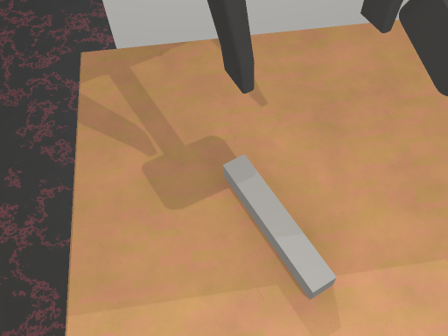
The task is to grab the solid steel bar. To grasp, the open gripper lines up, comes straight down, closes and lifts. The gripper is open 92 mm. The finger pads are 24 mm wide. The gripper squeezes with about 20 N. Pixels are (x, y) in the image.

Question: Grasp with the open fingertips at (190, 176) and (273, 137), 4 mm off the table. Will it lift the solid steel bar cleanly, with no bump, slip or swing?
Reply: No
